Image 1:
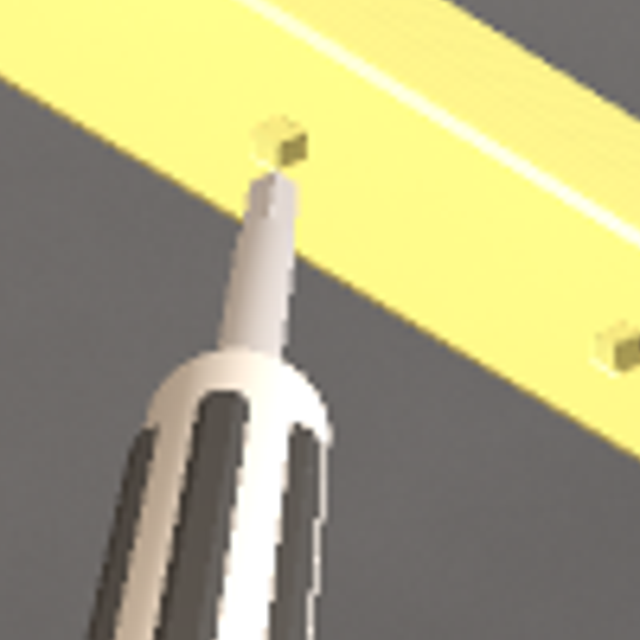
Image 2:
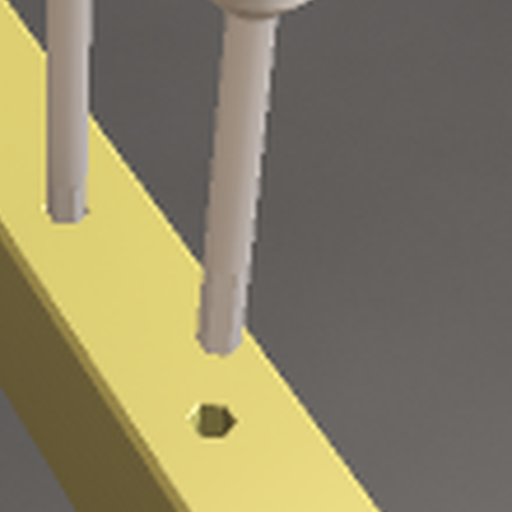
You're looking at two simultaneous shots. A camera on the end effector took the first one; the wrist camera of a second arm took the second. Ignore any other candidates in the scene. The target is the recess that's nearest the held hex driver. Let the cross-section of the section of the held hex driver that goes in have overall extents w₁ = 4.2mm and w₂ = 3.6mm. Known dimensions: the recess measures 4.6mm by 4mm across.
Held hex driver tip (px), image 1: (273, 195)
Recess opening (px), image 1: (279, 144)
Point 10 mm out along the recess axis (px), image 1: (274, 201)
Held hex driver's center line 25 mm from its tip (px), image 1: (253, 330)
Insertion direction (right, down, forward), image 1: [0.00, -0.39, 0.92]
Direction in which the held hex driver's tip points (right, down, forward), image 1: [0.02, -0.30, 0.95]
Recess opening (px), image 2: (211, 420)
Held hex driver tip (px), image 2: (218, 343)
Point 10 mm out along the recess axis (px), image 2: (216, 347)
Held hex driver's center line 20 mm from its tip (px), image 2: (235, 172)
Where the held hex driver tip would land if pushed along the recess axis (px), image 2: (213, 416)
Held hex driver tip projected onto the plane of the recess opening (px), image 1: (278, 138)
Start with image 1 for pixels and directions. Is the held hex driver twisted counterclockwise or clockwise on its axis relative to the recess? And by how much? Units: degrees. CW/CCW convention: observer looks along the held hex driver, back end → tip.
Can't tell exactly from this view: somewhere between 12° clockwise and 19° counterclockwise. I'd look again from closer, or from another side.
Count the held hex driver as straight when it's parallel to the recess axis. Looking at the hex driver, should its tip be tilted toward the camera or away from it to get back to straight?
toward
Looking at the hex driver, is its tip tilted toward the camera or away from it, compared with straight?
away
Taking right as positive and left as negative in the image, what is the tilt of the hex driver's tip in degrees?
2°
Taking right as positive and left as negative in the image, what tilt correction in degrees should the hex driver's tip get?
-2°
